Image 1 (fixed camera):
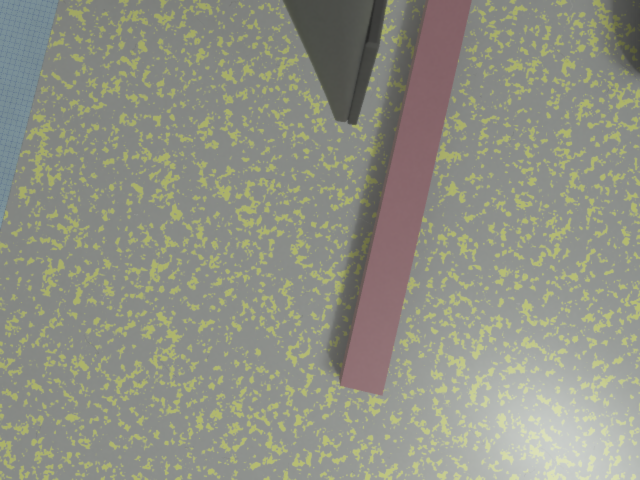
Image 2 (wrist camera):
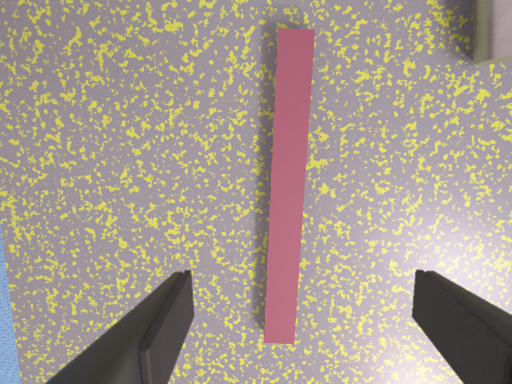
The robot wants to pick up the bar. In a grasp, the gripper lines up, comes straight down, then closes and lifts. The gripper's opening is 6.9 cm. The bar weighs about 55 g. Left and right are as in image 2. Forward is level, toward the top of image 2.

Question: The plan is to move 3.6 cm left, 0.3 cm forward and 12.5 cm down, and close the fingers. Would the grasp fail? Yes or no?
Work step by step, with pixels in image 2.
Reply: Open fingertips: (184, 198) and (281, 197)
Their height above the table: 0.6 cm
Way in: a finger hits the bar at (283, 187).
Answer: Yes

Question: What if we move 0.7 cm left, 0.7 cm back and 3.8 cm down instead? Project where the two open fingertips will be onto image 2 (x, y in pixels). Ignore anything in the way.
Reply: (197, 262) and (354, 262)

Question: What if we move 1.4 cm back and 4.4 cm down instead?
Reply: (216, 271) and (366, 271)

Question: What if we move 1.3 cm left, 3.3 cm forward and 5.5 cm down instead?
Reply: (191, 170) and (337, 167)

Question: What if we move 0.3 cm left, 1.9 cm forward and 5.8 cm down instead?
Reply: (214, 198) and (356, 196)

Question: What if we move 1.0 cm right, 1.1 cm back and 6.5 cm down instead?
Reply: (242, 250) and (373, 249)

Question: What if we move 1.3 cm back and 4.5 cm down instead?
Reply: (217, 269) and (364, 269)

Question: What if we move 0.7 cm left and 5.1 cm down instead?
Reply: (204, 238) and (349, 237)

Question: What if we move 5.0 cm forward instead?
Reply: (185, 135) and (428, 130)
